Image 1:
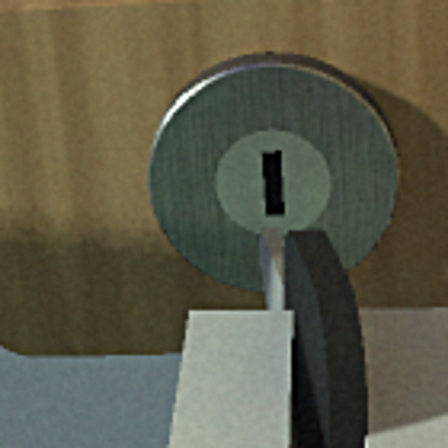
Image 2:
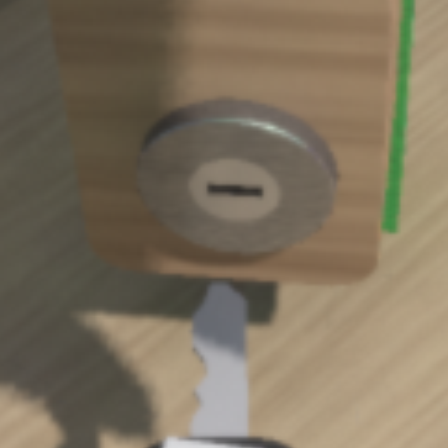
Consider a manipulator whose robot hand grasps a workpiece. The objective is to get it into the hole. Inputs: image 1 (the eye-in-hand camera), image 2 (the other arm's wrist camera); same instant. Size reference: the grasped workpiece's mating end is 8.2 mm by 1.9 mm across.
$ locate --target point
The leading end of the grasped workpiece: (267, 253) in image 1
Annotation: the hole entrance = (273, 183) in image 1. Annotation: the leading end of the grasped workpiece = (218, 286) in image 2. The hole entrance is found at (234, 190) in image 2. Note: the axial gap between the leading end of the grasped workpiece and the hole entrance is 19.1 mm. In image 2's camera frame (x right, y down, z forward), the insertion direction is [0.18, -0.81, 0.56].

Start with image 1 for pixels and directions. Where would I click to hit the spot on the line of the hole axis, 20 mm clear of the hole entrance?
(267, 258)
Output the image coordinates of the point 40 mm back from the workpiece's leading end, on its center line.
(326, 411)
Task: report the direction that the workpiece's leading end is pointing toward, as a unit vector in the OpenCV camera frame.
[-0.15, -0.25, 0.96]
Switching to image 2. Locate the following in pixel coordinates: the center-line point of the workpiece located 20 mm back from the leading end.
(218, 408)
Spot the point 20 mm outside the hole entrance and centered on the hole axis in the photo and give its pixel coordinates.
(216, 291)
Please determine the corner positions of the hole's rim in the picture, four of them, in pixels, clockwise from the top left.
(206, 183), (262, 187), (262, 197), (207, 193)
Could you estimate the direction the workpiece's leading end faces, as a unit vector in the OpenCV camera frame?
[0.03, -0.90, 0.44]
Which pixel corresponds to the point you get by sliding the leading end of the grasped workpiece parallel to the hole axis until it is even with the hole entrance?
(235, 190)
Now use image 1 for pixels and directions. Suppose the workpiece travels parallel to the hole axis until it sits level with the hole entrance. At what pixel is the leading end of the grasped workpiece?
(273, 182)
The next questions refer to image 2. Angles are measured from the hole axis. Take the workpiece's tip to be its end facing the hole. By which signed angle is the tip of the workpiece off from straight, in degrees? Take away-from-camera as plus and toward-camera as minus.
-8.2°
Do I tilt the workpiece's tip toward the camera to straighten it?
No.
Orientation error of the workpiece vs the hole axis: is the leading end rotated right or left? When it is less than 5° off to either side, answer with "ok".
Left
